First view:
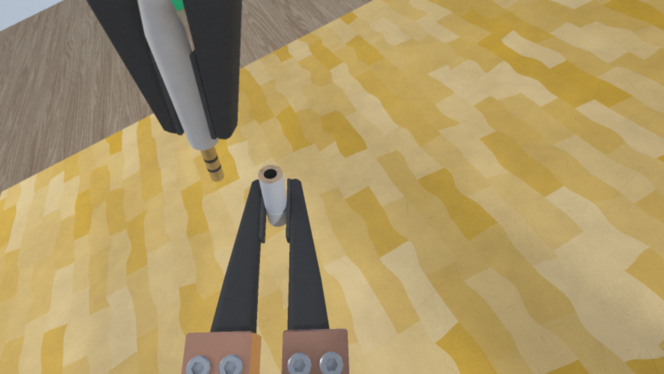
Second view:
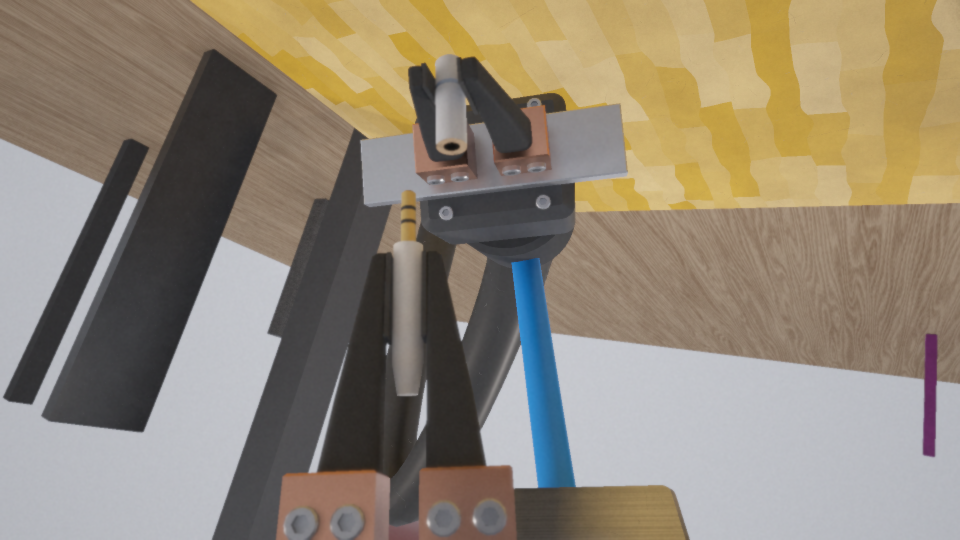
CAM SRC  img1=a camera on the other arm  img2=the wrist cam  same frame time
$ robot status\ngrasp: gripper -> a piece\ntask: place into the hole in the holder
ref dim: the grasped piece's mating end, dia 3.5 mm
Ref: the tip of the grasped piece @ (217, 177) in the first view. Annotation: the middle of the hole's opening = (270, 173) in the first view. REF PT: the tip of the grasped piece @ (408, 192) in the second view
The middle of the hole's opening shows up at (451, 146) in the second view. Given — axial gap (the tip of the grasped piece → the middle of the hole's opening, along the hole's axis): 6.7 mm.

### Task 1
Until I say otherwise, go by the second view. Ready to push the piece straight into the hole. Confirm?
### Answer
No. Shift the piece 10.2 mm to the right and 9.9 mm toward the viewer. Then guide it straight in.
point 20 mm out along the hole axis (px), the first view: (260, 121)
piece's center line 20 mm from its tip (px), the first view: (197, 120)
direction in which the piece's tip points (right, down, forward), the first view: [-0.01, 0.62, 0.78]
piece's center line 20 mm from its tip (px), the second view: (408, 270)
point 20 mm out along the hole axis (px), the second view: (453, 226)
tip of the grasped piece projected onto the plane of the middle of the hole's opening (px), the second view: (408, 167)
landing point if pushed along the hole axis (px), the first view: (223, 193)
